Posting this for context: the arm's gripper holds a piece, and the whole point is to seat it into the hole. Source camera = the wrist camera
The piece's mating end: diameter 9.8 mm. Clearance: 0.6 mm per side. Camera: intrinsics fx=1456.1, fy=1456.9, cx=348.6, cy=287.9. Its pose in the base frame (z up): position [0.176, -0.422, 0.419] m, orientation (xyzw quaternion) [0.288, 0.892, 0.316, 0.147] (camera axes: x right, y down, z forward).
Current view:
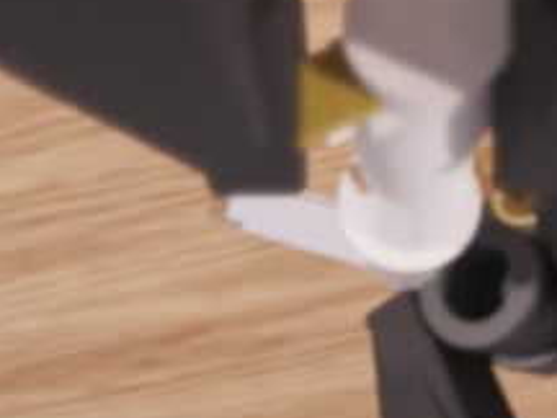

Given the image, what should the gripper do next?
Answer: Tilt the piece's tail end 14° down in the image and 29° away from the camera, pivoting on its tip. Move the piece 1 mm down in the image and 4 mm towards the camera. Then push it straight in.
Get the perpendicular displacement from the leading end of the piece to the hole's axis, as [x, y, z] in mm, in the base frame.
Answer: [-2.5, 2.0, 2.8]
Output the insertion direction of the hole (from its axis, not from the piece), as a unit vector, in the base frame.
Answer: [0.00, 0.82, -0.58]
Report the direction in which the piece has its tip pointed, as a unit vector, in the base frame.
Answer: [0.52, 0.62, -0.59]
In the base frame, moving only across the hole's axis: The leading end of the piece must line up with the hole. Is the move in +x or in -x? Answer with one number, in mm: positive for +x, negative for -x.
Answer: -3
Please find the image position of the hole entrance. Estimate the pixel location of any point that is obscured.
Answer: [474, 282]
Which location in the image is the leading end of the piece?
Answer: [403, 252]
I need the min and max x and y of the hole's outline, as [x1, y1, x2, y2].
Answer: [438, 242, 511, 323]
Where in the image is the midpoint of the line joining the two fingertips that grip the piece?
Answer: [398, 107]
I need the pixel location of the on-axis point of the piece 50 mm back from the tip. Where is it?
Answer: [417, 120]
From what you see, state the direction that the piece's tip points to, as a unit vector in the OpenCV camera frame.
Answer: [0.01, 0.22, 0.97]
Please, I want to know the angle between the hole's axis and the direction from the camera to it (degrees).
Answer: 29°
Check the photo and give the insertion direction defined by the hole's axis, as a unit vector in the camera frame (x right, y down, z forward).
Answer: [0.54, 0.15, 0.83]
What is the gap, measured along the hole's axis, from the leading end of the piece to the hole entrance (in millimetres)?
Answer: 13 mm
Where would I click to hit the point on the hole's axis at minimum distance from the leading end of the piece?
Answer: [428, 267]
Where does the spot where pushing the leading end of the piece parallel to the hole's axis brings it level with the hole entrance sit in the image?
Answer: [451, 267]
